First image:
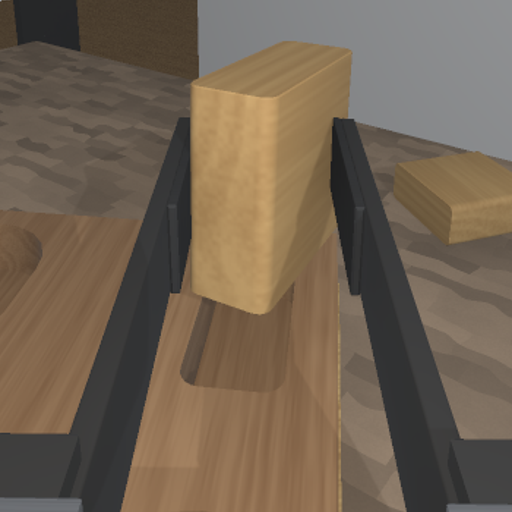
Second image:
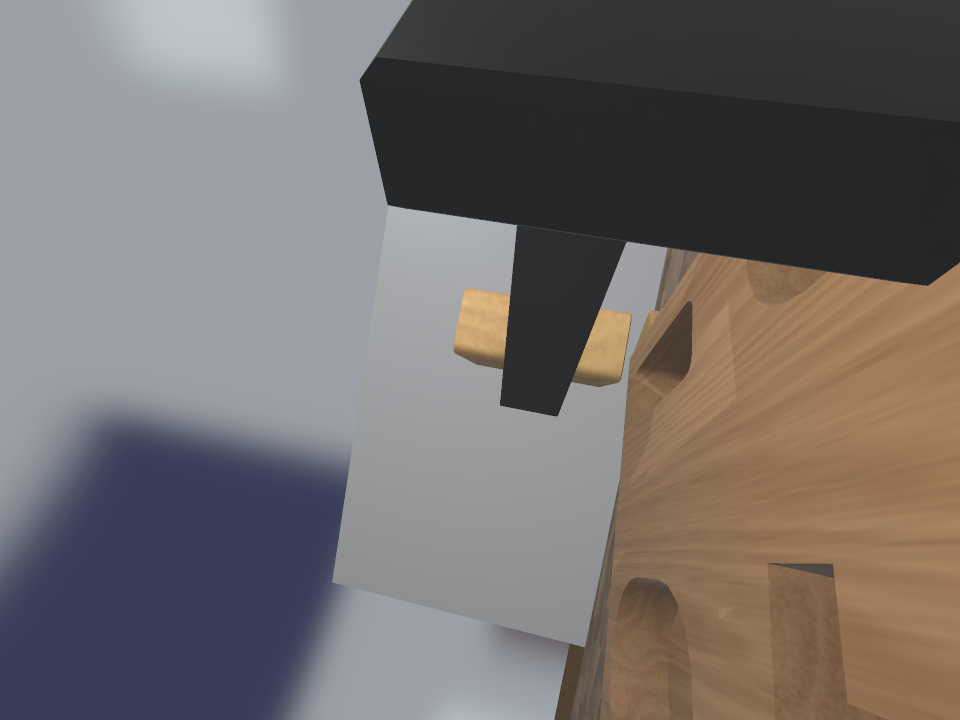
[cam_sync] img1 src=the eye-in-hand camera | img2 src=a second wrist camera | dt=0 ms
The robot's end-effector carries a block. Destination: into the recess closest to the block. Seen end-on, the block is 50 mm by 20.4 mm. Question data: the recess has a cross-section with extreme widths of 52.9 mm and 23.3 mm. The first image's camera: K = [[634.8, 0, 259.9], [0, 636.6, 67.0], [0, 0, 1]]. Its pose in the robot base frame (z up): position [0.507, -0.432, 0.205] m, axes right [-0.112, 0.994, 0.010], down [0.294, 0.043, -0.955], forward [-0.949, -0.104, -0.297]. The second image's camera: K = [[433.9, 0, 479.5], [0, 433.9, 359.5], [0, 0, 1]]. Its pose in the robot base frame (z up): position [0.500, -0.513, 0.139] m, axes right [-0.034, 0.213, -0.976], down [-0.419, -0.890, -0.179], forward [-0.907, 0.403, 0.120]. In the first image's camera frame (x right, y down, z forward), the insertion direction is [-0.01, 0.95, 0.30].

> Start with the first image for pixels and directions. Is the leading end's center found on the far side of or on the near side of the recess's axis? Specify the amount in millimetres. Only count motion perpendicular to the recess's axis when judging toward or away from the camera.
5.6 mm to the far side
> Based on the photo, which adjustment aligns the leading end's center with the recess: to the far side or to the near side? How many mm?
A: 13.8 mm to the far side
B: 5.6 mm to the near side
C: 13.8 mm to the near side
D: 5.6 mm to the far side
B
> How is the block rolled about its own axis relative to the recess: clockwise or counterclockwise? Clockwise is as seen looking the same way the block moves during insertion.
Clockwise
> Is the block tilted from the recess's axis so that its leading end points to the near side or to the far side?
Near side
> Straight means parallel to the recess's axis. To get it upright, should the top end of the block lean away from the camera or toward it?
toward
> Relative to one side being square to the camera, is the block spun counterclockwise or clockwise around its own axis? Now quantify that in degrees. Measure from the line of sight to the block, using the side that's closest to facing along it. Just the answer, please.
25° clockwise
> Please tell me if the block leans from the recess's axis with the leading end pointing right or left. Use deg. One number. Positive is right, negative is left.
-1
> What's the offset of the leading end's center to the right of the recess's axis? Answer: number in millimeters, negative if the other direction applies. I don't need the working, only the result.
6.7
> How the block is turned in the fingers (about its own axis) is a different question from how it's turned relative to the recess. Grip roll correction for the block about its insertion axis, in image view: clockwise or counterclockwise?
counterclockwise
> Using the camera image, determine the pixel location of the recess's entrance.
(245, 308)
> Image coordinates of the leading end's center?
(272, 251)
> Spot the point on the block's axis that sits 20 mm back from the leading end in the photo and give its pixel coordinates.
(275, 178)
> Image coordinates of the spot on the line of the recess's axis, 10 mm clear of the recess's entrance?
(245, 273)
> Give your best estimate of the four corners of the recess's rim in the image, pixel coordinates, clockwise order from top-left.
(218, 245), (297, 251), (283, 394), (175, 384)
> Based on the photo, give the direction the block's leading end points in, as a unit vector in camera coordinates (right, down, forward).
[-0.03, 0.96, 0.26]
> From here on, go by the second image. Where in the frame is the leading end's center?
(613, 355)
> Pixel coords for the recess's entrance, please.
(657, 371)
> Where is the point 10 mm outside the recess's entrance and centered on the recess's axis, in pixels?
(625, 365)
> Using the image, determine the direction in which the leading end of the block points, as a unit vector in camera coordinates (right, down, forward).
[0.97, 0.18, -0.16]
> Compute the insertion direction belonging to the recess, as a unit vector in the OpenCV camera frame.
[0.98, 0.18, -0.12]
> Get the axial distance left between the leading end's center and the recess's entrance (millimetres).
12.9
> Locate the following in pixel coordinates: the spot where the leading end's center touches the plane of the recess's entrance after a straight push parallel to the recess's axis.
(652, 362)
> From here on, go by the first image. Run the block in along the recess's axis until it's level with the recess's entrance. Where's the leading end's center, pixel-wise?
(272, 294)
